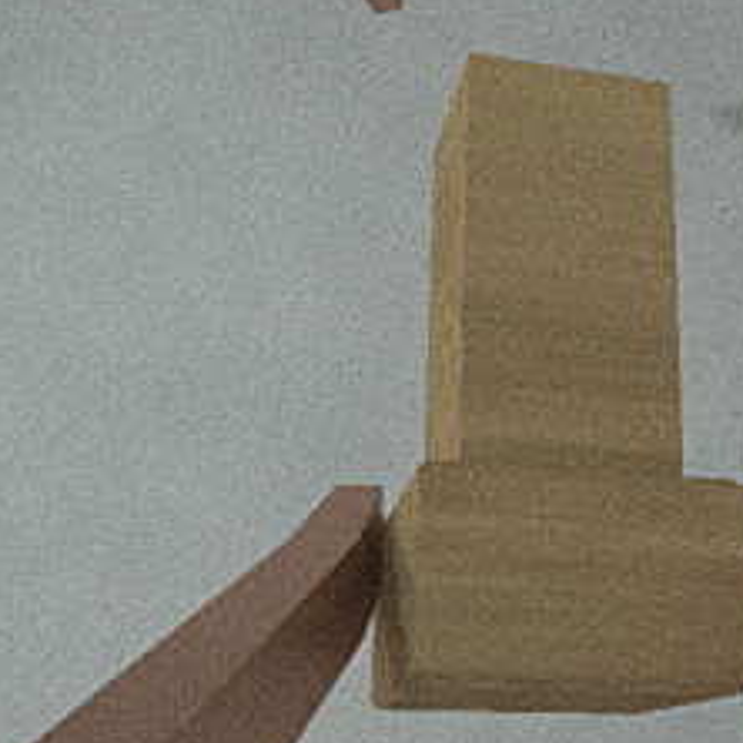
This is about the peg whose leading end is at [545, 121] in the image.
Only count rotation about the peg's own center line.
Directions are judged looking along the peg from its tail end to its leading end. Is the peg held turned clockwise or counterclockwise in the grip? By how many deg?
clockwise, 14°
